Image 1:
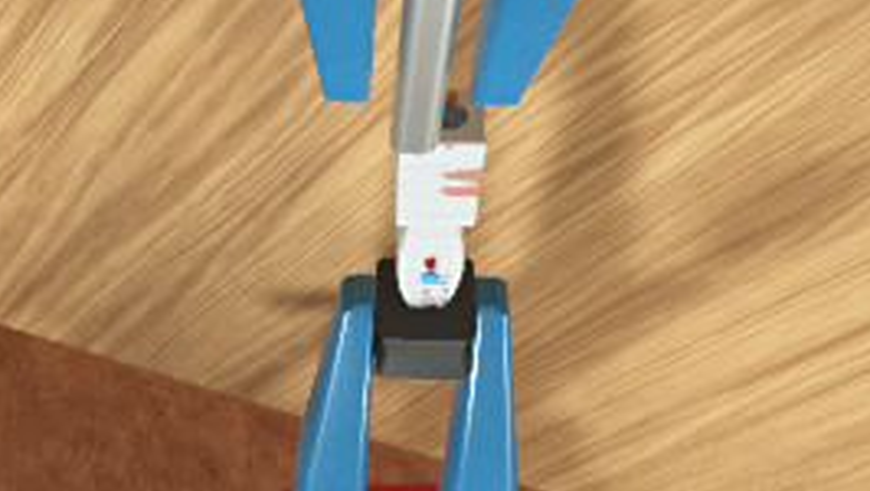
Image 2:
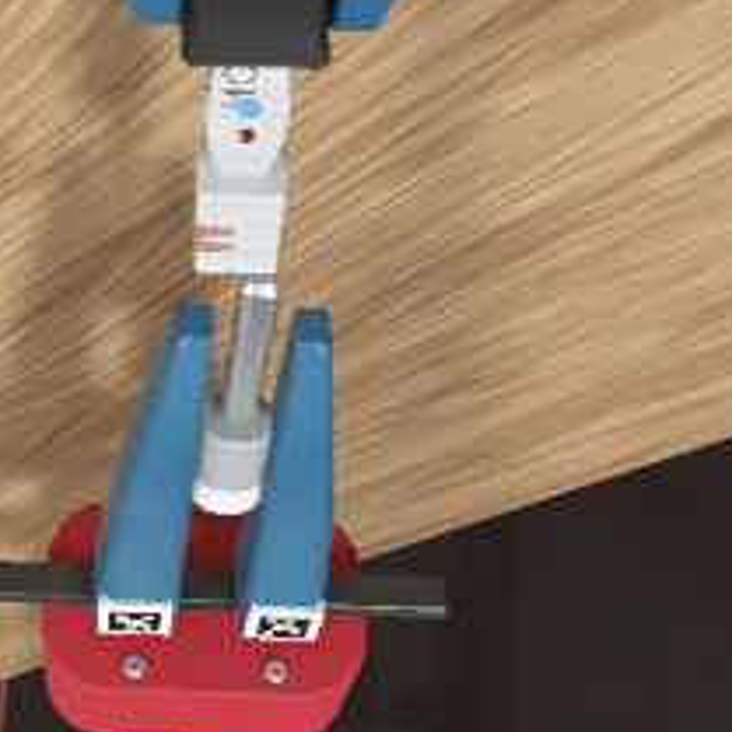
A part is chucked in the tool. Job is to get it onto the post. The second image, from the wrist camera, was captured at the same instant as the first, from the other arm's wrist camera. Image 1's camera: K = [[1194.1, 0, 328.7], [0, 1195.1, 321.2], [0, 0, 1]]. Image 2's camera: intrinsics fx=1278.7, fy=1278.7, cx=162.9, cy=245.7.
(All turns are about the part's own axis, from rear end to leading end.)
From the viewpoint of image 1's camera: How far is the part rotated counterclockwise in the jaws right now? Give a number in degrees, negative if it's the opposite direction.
0
